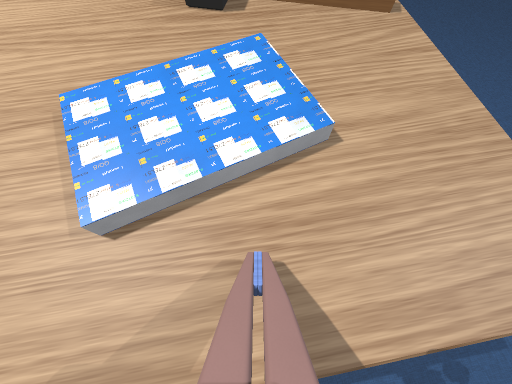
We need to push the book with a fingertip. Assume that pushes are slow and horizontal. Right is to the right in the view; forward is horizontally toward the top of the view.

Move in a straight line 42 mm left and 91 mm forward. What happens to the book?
It slides along with almost no turn.

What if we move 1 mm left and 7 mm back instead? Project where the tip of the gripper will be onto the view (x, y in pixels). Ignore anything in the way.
[256, 266]
